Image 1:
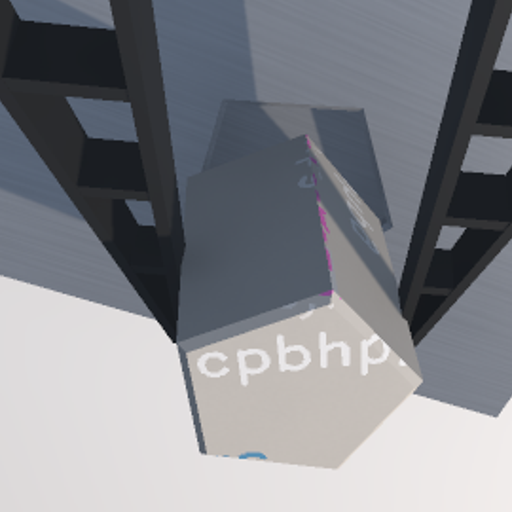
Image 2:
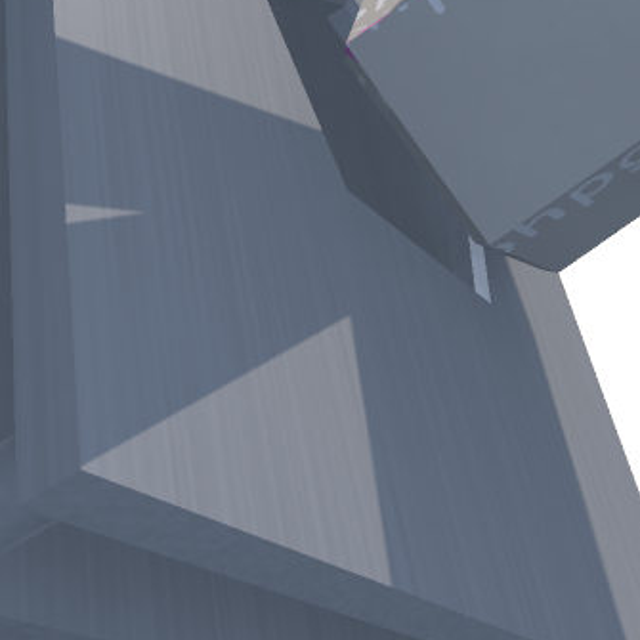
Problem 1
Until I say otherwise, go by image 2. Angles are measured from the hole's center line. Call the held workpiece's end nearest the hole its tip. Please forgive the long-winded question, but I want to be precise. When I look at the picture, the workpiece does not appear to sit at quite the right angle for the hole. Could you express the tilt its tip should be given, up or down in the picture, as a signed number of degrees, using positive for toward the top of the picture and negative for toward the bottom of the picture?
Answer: +4°

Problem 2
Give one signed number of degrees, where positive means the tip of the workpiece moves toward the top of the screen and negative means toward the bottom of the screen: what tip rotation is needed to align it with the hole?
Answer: 4

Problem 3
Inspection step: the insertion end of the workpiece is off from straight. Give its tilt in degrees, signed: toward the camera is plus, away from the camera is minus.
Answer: 4°

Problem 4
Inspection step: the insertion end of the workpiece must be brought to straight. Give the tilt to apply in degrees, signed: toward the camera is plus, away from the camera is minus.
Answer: -4°

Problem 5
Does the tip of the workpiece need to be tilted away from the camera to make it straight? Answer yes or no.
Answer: yes

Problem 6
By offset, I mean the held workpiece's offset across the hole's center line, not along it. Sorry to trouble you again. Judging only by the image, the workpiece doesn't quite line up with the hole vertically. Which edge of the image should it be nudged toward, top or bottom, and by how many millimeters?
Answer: Top, 4.5 mm

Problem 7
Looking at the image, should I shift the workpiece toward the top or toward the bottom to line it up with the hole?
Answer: Shift it toward the top of the image.

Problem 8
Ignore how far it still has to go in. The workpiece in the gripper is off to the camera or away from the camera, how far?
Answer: Away from the camera, 3.7 mm.

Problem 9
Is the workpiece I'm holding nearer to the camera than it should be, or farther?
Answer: It's farther than it should be.

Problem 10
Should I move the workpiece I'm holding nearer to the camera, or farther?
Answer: I should move it nearer.
